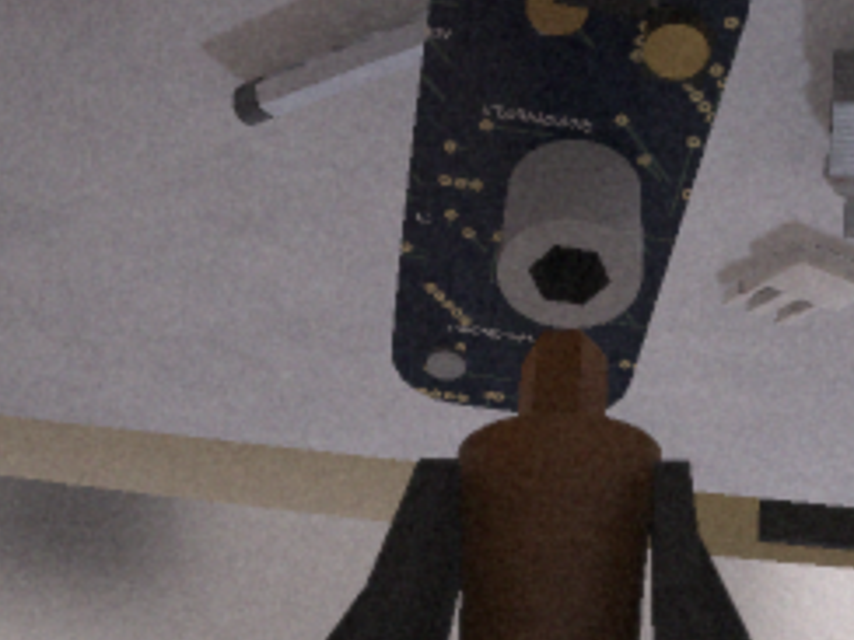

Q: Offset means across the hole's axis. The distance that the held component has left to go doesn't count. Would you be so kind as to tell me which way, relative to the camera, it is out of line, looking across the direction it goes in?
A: Away from the camera
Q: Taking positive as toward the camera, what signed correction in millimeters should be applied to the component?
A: +1.6 mm
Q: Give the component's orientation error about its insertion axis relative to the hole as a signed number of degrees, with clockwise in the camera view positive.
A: -16°
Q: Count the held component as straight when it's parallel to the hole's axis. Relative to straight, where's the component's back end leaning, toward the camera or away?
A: It's leaning away from the camera.
